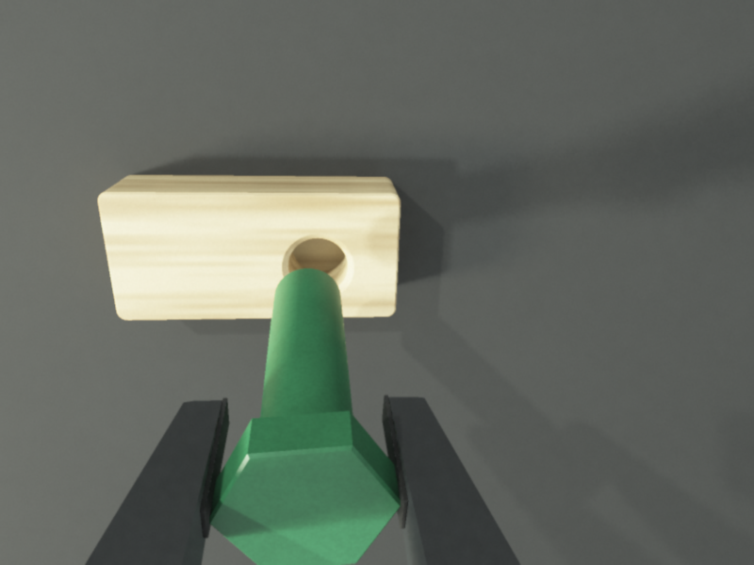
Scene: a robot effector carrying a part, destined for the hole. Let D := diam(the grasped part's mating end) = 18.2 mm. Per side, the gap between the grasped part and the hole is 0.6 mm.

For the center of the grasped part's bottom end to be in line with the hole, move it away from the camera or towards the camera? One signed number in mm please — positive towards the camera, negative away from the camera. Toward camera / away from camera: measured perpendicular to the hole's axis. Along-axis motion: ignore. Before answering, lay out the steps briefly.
Tip at [307, 294], hole at [318, 268]
Gap along the axis ≈ 26.0 mm
Pushed straight in, it lands at [310, 261]
Its miss has a component of 6.7 px towards the camera
Scale that way ≈ 2.9 px/mm
Offset = 6.7 / 2.9 = 2.3 mm
Answer: -2.3

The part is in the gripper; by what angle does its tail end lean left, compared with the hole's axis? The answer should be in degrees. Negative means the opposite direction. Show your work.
Tip at [307, 294]
50 mm back along its center line: [307, 416]
If it were straight, that would be at [300, 400]
The difference has a component of 7.8 px right
At about 5.1 px/mm, that's 7.8 / 5.1 = 1.5 mm
Its tail end leans asin(1.5 / 50) = 2° that way, so its tip points left
Answer: -2

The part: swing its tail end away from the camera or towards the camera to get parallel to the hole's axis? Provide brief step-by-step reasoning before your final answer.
If it were straight, the part would be seen about 24° from end-on
It's seen about 29° from end-on
Its tail end leans 29 - 24 = 5° away from the camera, so its tip points towards the camera
Answer: towards

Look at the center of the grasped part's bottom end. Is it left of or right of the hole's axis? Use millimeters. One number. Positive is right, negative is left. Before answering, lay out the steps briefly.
Tip at [307, 294], hole at [318, 268]
Gap along the axis ≈ 26.0 mm
Pushed straight in, it lands at [310, 261]
Its miss has a component of 8.1 px left
Scale that way ≈ 3.14 px/mm
Offset = 8.1 / 3.14 = 2.6 mm
Answer: -2.6

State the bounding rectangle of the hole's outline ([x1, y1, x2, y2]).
[287, 240, 347, 295]

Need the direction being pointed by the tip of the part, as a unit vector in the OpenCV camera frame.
[-0.10, -0.46, 0.88]

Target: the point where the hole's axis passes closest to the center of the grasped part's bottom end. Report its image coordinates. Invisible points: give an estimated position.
[316, 302]
